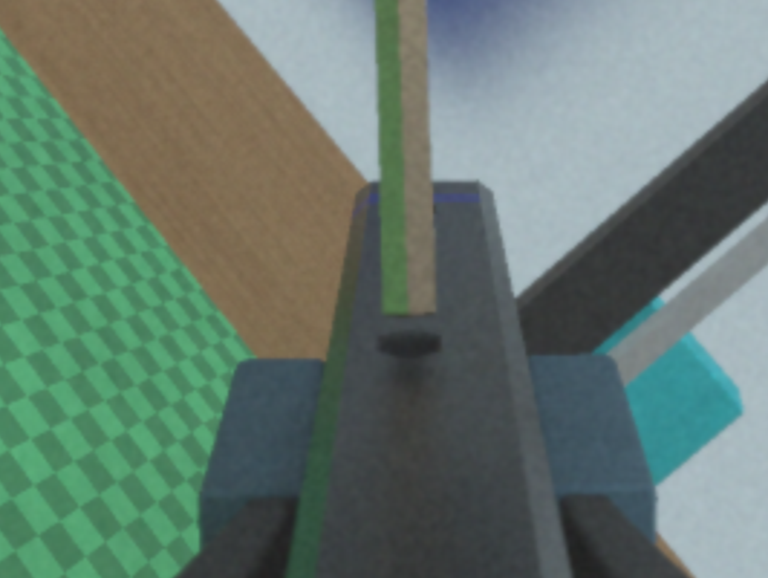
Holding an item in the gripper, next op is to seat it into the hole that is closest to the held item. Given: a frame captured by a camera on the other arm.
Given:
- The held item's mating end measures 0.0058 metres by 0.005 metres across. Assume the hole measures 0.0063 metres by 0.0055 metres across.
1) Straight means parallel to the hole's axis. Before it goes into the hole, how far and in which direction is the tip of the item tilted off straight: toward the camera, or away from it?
15.7° toward the camera
